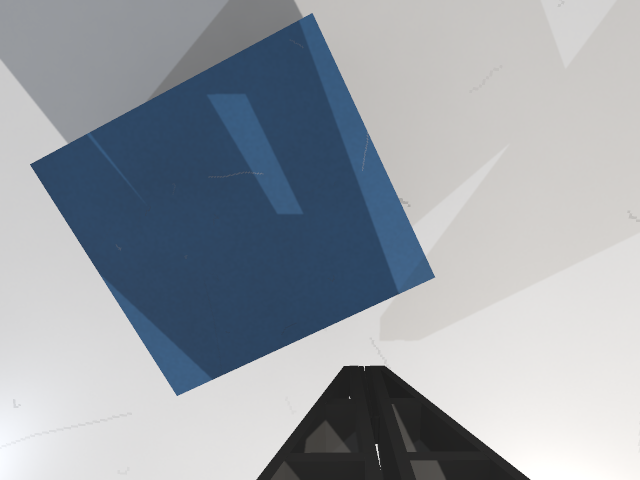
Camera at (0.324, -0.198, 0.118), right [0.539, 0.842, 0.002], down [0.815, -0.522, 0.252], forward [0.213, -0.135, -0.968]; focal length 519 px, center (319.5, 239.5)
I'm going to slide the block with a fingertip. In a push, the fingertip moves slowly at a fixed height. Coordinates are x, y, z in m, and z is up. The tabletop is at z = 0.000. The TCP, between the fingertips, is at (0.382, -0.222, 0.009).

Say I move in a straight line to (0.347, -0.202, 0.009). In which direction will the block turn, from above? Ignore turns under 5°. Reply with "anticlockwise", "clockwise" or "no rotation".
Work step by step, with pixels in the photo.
The push goes from (364, 377) to (358, 209).
In the photo, it goes mostly up.
The center of mass is at (250, 204). Projected to the push's height, it's at (255, 198).
The push's line passes right of the center of mass.
Pushing up, right of the center of mass, turns it counterclockwise.
Answer: anticlockwise

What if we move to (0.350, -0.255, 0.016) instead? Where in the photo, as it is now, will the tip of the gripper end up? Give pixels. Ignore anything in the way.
(160, 354)

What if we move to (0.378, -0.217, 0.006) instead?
(374, 347)

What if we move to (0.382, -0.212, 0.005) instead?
(397, 349)
